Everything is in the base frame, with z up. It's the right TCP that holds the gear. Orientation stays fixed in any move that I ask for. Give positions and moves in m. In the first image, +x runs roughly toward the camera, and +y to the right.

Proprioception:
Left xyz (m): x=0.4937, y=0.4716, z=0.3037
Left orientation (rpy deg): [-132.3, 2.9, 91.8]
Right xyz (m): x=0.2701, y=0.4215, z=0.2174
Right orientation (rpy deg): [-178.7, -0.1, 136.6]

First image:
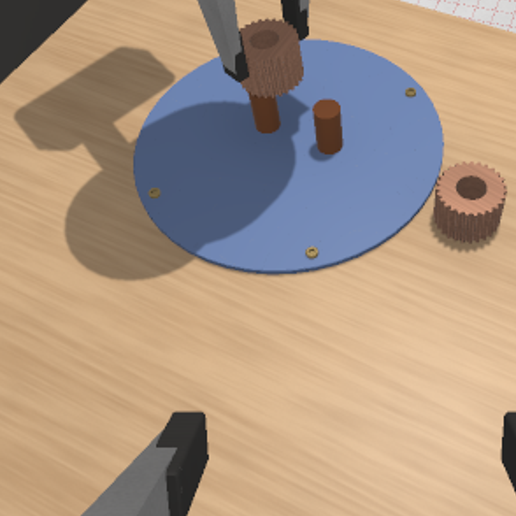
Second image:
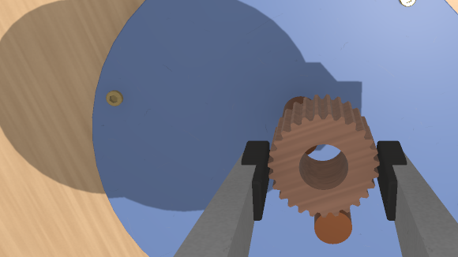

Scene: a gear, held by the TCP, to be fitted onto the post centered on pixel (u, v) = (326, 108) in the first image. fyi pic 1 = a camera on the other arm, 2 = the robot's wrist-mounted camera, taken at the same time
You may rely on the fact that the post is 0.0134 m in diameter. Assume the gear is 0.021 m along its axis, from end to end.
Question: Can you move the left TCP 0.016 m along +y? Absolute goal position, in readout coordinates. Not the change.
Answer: x=0.4937, y=0.4876, z=0.3037
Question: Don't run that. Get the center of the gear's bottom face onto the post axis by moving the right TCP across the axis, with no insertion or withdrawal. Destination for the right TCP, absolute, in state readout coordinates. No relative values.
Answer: x=0.2909, y=0.4492, z=0.2174
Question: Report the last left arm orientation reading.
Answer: [-132.3, 2.9, 91.8]
